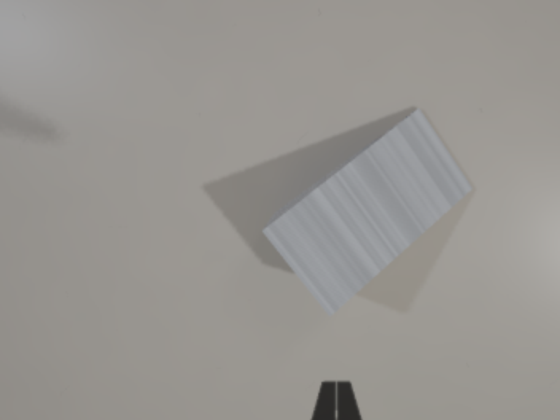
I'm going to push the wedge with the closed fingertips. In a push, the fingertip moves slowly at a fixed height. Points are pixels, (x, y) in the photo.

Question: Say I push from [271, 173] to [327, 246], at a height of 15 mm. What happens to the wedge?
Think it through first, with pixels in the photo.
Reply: In the photo, it goes mostly down.
The center of mass is at [353, 220].
The push's line passes left of the center of mass.
Pushing down, left of the center of mass, turns it counterclockwise.
Answer: It slides, and turns counterclockwise by about 30° (seen from above).
